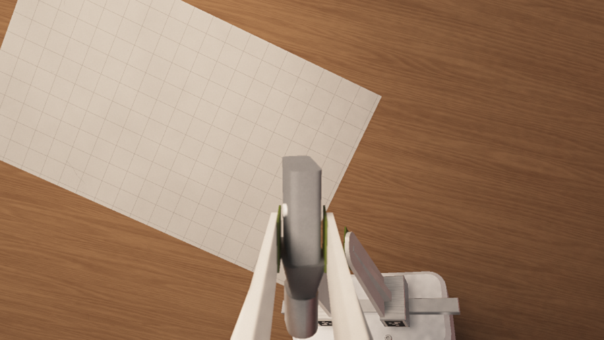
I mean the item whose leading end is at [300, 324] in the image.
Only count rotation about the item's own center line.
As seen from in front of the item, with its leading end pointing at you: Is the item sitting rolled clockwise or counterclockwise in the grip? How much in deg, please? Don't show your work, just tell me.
11° clockwise
